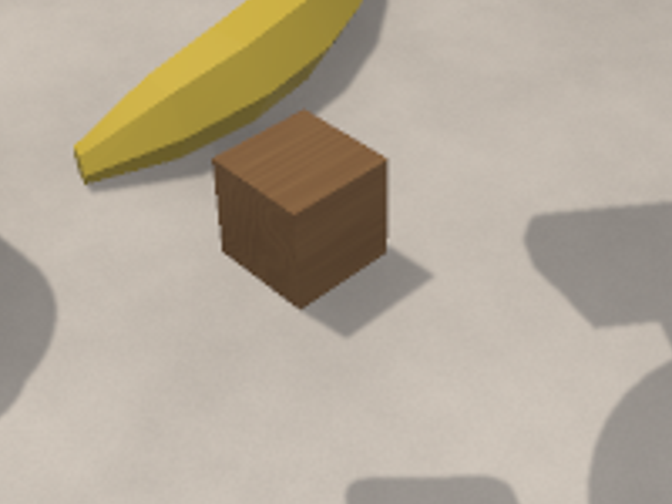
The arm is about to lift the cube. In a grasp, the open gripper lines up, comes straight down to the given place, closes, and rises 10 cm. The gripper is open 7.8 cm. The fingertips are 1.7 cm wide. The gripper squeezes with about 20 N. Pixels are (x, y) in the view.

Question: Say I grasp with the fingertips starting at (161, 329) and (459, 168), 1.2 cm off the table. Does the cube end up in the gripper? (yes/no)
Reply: yes
